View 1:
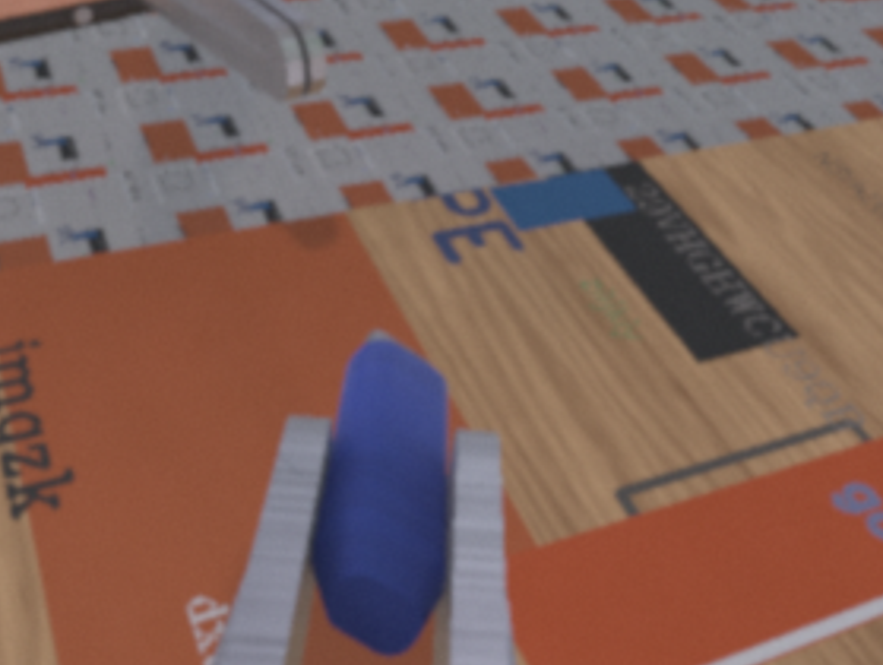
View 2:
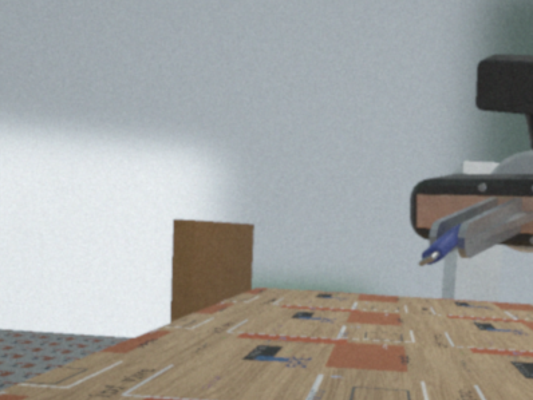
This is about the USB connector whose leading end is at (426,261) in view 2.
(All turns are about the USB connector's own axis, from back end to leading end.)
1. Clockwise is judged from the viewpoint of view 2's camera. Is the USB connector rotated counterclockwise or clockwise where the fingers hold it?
Counterclockwise
